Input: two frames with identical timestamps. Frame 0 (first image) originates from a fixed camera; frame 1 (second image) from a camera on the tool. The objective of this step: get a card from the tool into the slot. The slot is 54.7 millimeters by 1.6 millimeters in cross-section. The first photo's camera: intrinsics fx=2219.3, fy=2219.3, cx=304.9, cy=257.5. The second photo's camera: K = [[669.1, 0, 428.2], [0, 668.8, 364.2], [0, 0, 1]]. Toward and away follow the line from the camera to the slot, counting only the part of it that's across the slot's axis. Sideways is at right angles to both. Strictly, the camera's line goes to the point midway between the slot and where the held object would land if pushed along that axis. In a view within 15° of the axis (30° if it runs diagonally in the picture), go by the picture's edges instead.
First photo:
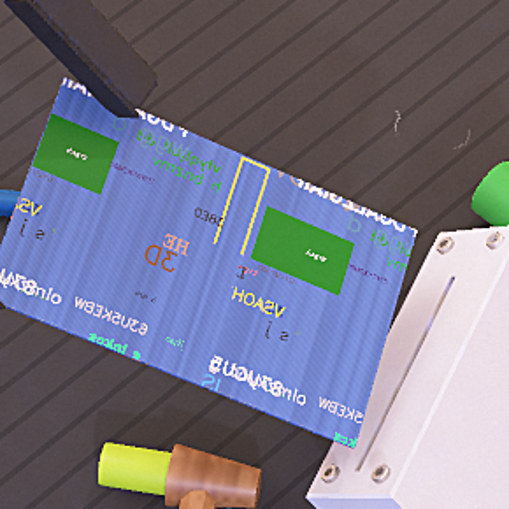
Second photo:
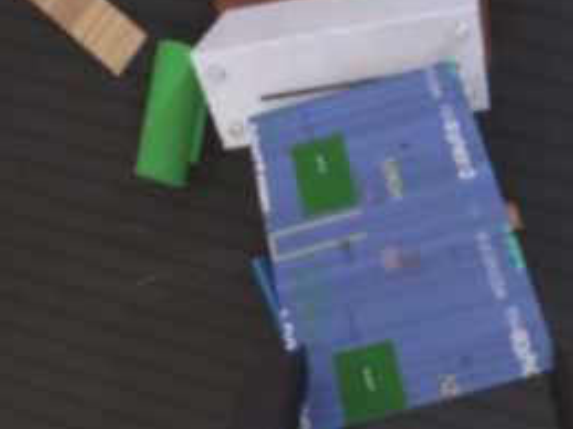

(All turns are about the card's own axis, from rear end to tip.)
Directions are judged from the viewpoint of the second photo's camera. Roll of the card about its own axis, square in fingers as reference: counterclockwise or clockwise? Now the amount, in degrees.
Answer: Counterclockwise, 7 degrees

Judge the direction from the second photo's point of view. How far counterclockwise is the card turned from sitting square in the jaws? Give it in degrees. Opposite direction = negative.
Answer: 7
